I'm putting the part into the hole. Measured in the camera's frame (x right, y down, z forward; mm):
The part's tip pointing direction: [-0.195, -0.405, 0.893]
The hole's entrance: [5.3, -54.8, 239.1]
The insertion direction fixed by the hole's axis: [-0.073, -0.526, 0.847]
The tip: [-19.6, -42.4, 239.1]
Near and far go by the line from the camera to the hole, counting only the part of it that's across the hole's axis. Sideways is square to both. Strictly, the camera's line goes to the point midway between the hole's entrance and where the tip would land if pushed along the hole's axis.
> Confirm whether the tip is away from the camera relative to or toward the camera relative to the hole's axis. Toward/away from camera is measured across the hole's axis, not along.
away

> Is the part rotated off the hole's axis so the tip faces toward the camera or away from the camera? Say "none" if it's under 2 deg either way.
away

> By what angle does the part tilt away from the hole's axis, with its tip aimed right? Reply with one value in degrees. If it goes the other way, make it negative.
-8

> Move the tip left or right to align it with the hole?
right
